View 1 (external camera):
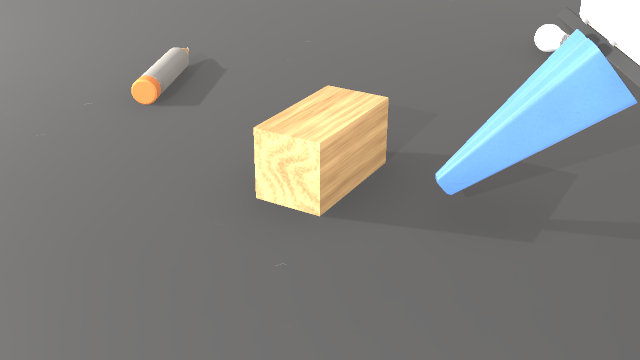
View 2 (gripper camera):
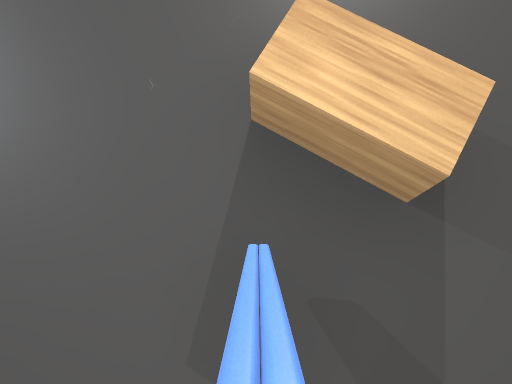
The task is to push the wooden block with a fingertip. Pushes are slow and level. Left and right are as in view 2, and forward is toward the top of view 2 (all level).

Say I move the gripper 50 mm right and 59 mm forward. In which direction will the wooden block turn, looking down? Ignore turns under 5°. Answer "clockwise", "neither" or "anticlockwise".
anticlockwise
